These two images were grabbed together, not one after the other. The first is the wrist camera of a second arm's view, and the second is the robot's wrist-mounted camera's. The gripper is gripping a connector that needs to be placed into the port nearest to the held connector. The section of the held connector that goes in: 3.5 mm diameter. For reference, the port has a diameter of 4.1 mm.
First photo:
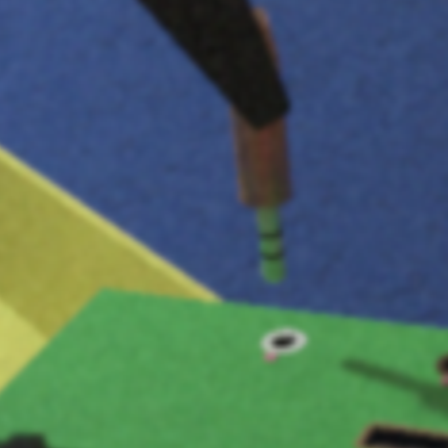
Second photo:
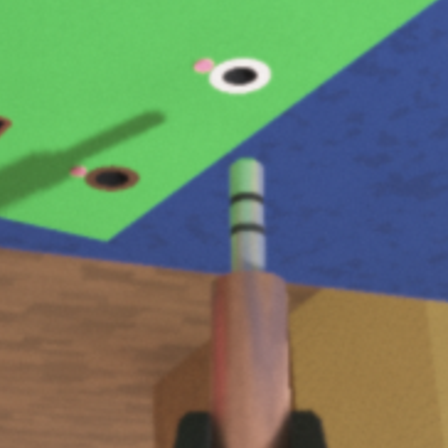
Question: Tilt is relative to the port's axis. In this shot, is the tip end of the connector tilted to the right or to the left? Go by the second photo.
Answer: It's tilted to the right.

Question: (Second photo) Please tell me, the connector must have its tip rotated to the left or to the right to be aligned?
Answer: To the left.

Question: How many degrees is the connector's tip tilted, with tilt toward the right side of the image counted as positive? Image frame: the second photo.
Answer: 3°
